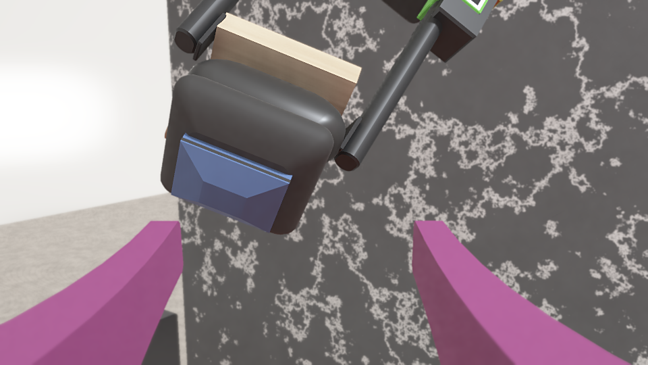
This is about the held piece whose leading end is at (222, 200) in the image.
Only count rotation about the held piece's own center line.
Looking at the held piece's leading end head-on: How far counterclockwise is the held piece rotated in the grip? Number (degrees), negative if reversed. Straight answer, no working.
+14
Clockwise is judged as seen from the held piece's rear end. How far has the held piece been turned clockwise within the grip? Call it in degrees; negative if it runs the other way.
+14
